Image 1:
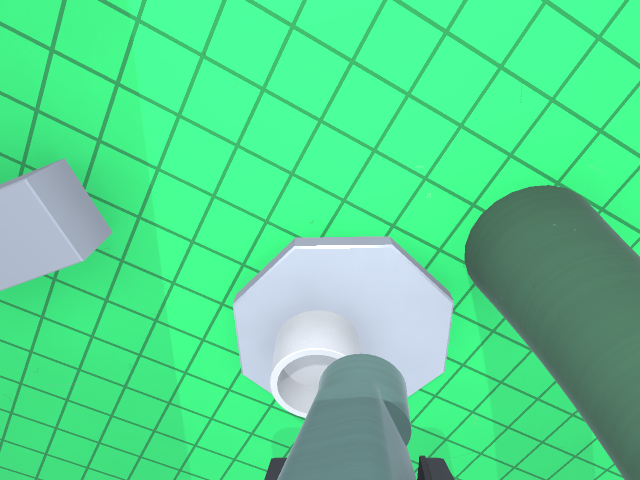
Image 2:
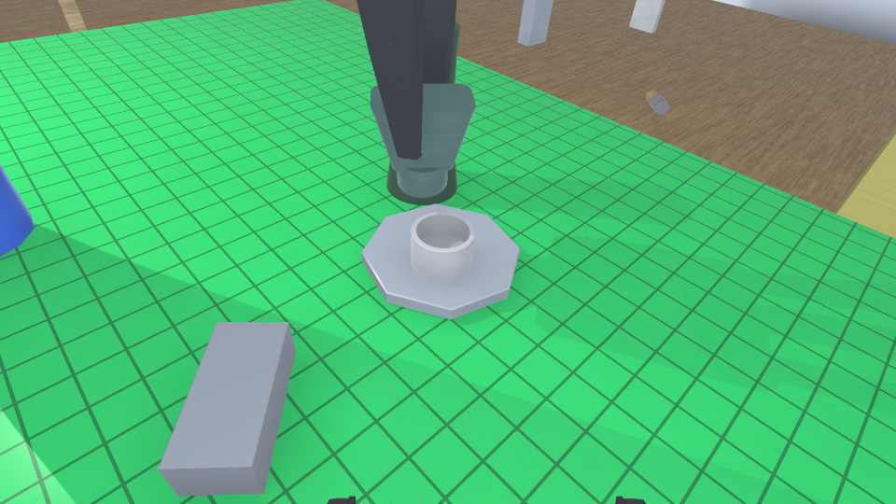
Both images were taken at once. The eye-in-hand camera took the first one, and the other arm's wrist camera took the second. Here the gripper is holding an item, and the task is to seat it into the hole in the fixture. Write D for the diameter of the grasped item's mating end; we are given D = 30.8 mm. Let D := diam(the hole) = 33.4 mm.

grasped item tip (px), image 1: (362, 385)
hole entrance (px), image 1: (317, 385)
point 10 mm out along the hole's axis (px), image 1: (316, 404)
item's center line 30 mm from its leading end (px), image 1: (361, 462)
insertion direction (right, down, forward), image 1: [0.01, -0.43, 0.90]
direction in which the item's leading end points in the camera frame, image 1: [0.09, -0.43, 0.90]
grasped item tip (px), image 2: (422, 182)
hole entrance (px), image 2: (443, 230)
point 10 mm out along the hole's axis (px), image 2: (444, 217)
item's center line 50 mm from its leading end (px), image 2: (422, 109)
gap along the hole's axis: 0.0198 m
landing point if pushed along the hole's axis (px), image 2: (421, 208)
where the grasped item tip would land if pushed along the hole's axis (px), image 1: (358, 348)
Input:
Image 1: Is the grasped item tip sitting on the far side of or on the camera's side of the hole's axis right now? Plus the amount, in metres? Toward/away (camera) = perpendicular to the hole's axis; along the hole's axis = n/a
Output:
camera's side, 0.0194 m
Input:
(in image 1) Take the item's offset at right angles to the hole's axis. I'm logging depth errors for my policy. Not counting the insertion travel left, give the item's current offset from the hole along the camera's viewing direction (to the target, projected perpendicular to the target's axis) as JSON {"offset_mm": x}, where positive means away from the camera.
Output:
{"offset_mm": -19.4}
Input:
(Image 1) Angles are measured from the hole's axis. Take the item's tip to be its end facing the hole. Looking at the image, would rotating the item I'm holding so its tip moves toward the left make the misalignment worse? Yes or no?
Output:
No
